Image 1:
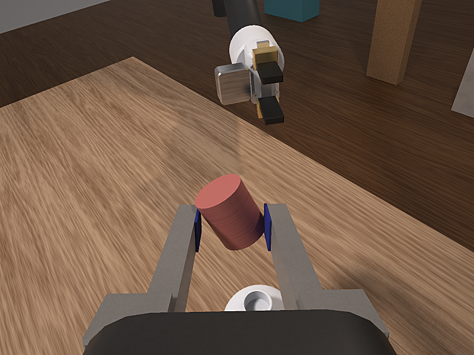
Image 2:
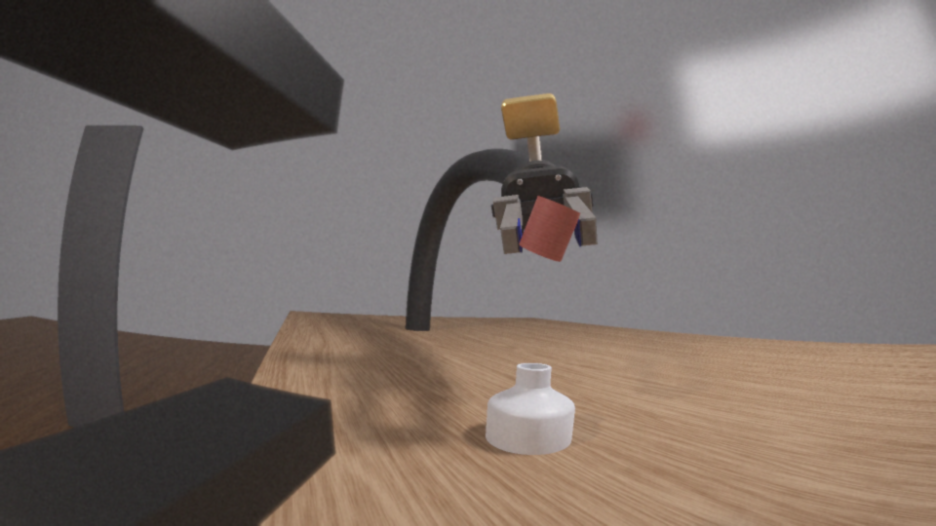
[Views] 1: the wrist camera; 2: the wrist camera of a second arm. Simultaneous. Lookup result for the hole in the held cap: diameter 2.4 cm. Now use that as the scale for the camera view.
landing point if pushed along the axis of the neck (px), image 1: (254, 292)
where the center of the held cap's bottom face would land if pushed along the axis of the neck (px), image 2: (534, 368)
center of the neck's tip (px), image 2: (534, 366)
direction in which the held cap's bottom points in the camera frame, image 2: [-0.35, 0.91, 0.21]
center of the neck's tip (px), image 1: (256, 303)
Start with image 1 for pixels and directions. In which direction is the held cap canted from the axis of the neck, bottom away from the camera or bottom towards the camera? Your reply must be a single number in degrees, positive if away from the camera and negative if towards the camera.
-15
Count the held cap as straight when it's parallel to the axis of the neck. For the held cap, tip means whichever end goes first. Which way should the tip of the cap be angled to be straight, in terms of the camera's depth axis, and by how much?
Away from the camera, 15°
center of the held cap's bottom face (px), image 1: (244, 232)
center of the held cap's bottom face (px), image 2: (540, 252)
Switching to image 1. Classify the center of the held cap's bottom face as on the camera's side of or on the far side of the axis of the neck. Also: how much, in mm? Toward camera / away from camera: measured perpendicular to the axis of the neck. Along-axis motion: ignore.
far side, 7.9 mm
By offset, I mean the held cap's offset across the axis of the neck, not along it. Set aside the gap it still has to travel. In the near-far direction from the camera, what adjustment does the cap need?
Move it nearer the camera.
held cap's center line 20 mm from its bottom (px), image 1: (227, 206)
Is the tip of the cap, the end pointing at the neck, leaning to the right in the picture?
Yes
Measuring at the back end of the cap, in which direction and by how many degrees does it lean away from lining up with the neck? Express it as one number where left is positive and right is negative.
+20°
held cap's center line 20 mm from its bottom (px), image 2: (552, 222)
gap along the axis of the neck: 71.3 mm
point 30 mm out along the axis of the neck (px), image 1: (252, 281)
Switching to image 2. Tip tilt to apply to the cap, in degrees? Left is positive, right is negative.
-21°
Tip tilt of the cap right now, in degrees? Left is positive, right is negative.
+21°
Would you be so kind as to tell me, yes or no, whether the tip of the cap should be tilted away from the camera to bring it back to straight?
No
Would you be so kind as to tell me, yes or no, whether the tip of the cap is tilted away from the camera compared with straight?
Yes
